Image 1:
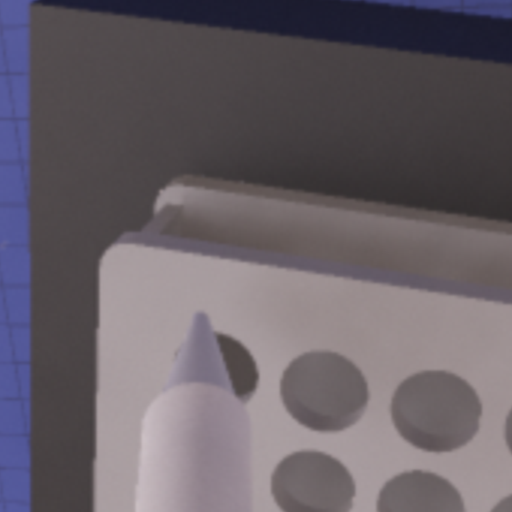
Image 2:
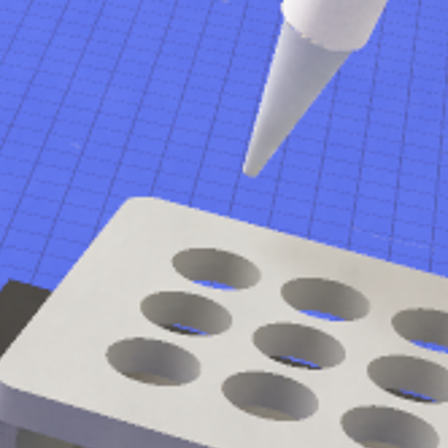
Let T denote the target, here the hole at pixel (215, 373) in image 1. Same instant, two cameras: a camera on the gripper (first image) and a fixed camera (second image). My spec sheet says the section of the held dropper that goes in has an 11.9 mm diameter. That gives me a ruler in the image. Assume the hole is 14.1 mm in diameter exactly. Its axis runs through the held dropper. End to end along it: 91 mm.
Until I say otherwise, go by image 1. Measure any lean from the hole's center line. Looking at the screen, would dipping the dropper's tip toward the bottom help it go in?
Yes
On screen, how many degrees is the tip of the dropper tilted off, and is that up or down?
5°, up
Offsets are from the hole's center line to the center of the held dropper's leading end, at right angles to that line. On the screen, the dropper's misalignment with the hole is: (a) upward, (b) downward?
(a) upward
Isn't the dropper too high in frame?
Yes
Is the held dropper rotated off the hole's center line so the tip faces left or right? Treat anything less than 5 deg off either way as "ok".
left
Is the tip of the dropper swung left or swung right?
It's swung left.
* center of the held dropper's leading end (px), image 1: [200, 318]
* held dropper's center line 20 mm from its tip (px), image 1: [198, 389]
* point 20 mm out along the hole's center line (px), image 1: [179, 429]
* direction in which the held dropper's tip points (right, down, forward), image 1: [0.02, -0.59, 0.81]
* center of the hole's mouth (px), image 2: [216, 268]
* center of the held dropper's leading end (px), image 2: [249, 172]
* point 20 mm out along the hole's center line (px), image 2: [237, 152]
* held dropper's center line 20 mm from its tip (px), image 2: [299, 73]
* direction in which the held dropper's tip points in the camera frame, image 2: [-0.33, 0.82, 0.47]
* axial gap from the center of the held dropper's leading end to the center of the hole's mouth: 11.1 mm
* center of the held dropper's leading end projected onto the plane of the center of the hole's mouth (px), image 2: [238, 234]
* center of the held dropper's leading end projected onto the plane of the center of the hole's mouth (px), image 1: [220, 290]
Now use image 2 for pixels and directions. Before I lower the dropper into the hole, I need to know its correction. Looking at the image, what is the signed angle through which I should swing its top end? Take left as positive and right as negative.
14°
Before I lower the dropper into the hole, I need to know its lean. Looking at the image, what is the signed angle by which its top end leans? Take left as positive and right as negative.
-14°
